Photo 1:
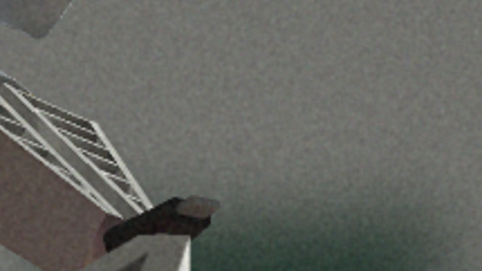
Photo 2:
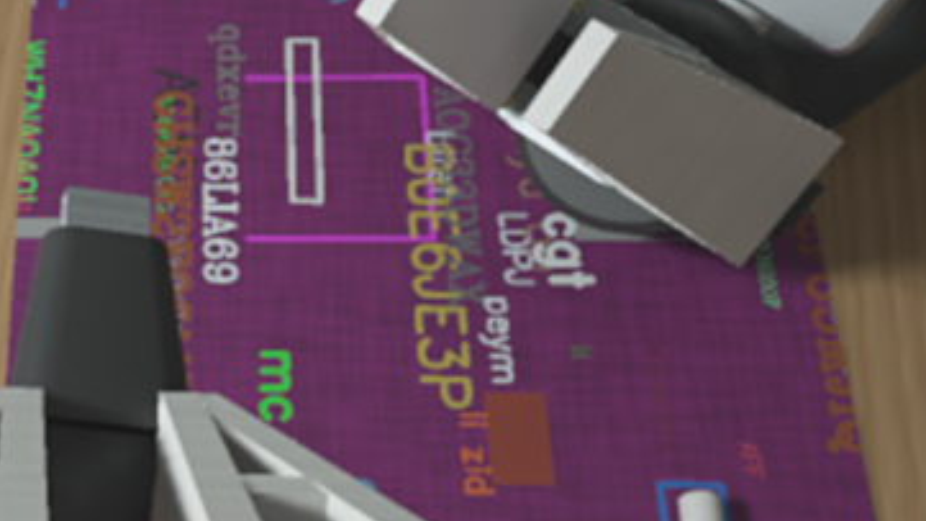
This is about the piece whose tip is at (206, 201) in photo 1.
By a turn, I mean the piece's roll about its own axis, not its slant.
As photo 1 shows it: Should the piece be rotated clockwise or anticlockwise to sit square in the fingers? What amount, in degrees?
9 deg clockwise
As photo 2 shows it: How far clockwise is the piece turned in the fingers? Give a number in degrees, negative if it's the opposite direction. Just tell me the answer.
+9
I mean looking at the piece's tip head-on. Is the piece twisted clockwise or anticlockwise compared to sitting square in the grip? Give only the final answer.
anticlockwise
